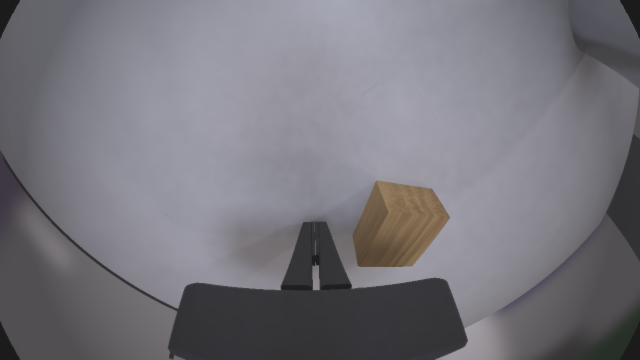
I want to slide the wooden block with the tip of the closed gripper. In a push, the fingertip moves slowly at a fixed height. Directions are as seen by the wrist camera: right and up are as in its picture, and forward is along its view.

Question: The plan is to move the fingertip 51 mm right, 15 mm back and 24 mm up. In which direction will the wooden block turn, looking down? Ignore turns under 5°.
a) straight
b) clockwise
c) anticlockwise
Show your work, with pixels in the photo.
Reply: The push goes from (314, 226) to (402, 190).
In the photo, it goes mostly right.
The center of mass is at (397, 228). Projected to the push's height, it's at (393, 219).
The push's line passes above the center of mass.
Pushing right, above the center of mass, turns it clockwise.
Answer: b
